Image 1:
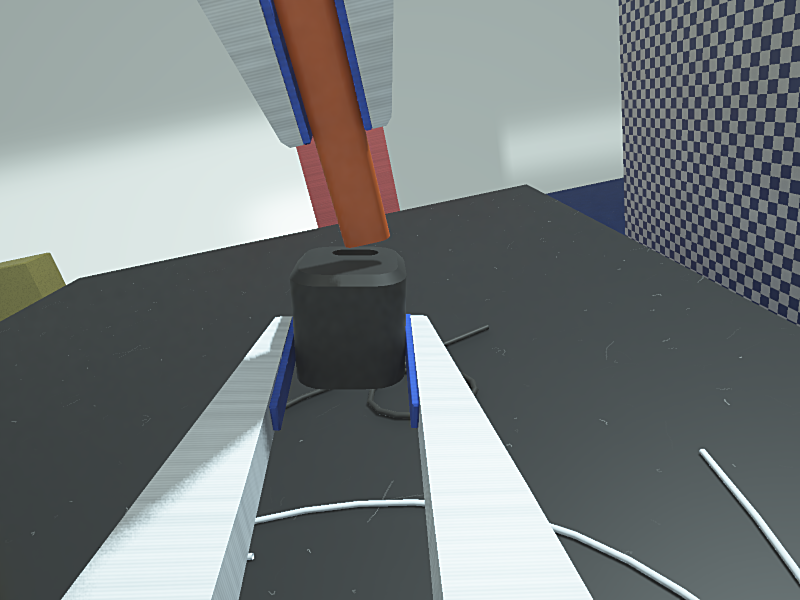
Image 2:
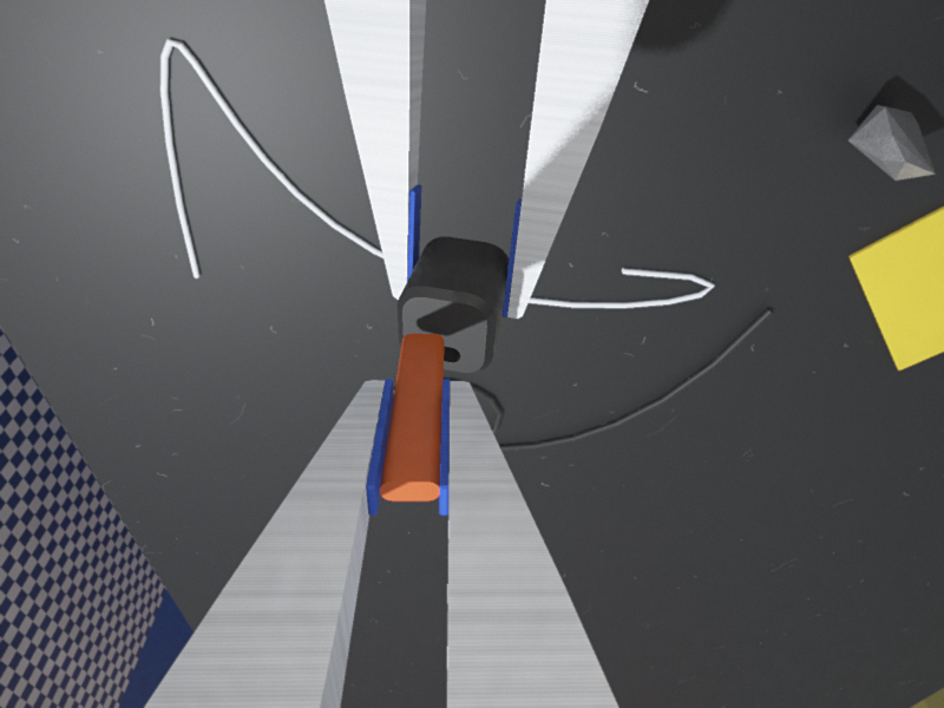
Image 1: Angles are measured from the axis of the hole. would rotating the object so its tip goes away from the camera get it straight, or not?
no

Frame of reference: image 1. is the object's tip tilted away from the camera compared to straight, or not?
yes

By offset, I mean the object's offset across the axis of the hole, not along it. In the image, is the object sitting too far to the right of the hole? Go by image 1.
Yes

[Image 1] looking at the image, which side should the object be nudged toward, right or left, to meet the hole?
left

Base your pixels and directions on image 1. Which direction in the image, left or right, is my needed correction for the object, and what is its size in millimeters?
Left, 2.7 mm

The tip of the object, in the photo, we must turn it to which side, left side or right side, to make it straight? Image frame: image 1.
left

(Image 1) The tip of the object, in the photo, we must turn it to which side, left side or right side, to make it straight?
left

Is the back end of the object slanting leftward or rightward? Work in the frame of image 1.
It slants leftward.

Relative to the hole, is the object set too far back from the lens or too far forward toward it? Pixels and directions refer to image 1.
Too far forward toward the lens, 7.3 mm.

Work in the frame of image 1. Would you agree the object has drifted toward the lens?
Yes

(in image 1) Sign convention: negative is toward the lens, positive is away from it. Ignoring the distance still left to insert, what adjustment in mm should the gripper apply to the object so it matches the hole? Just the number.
7.3
